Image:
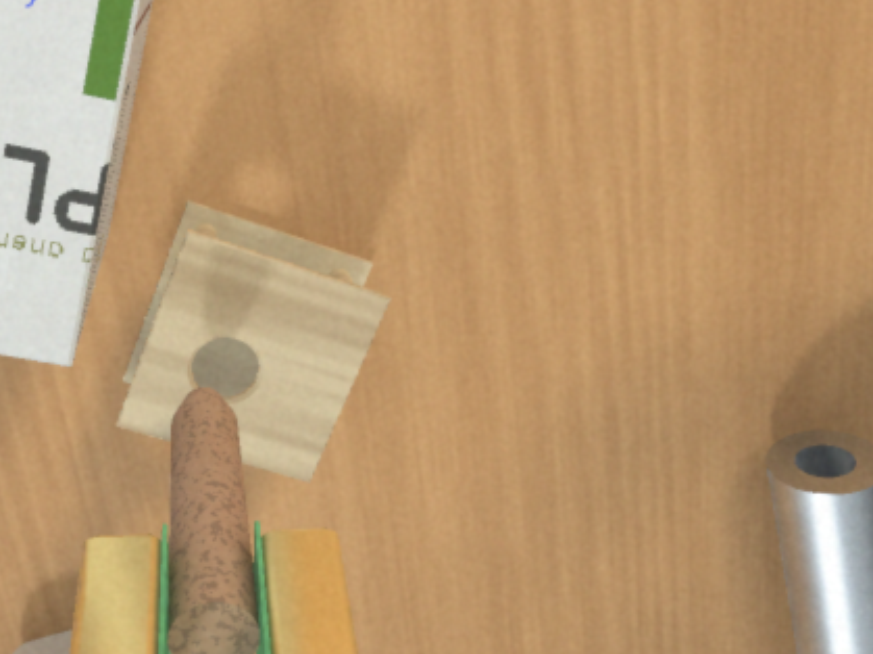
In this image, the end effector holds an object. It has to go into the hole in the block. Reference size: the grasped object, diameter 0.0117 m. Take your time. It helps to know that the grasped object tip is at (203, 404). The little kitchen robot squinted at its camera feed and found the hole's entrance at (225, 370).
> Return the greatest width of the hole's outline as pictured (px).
68 px

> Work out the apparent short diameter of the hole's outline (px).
61 px

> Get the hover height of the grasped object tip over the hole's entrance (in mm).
8.4 mm

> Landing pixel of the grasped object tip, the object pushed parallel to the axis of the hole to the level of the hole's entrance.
(203, 383)

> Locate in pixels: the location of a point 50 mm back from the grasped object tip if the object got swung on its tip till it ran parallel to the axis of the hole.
(207, 592)

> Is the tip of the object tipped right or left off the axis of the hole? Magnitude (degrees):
left, 1°

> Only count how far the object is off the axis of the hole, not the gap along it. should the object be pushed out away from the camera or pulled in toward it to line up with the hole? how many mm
pulled in toward the camera, 2.4 mm

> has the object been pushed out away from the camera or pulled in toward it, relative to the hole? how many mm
pushed out away from the camera, 2.4 mm

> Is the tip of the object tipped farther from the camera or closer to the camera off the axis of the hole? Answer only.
closer

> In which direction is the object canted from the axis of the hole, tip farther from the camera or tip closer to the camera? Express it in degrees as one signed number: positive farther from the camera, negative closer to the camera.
-3
